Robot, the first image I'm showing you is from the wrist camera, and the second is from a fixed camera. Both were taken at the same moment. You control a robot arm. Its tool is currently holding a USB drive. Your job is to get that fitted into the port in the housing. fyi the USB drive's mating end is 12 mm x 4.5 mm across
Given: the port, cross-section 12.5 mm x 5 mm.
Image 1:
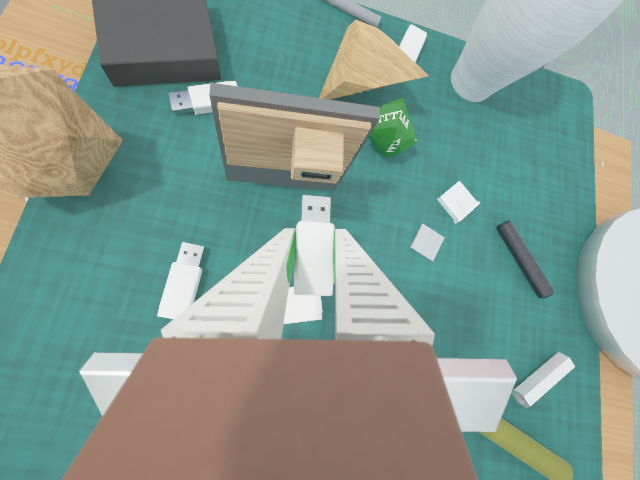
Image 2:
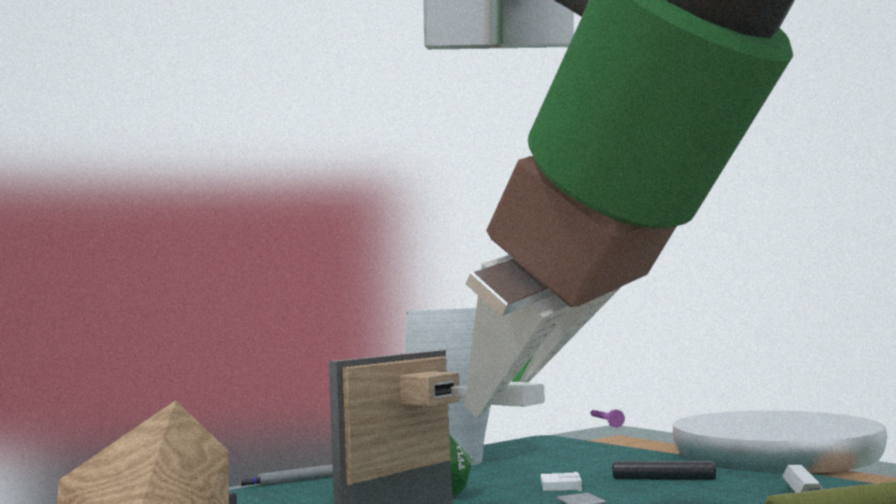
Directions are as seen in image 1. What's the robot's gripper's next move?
It's lined up and straight, so push it straight in.
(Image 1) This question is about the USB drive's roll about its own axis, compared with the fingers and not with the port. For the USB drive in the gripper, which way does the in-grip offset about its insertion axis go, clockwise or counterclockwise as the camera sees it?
clockwise
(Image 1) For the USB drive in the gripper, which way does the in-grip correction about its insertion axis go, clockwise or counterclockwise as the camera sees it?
counterclockwise
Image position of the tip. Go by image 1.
(315, 197)
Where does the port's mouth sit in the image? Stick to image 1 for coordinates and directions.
(316, 175)
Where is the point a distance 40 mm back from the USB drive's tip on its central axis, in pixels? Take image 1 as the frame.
(313, 292)
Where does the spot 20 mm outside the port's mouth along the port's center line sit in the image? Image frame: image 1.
(315, 220)
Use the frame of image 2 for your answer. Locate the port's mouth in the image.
(444, 389)
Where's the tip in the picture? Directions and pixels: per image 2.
(460, 390)
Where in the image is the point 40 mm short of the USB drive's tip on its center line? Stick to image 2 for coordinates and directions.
(531, 395)
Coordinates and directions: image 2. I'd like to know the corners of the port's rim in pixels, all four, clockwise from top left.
(434, 385), (453, 382), (454, 393), (434, 396)
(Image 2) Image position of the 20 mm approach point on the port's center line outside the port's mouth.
(477, 391)
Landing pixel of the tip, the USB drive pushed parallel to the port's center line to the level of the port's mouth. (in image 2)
(444, 389)
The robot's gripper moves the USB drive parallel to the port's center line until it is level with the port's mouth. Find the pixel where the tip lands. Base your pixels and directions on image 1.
(316, 176)
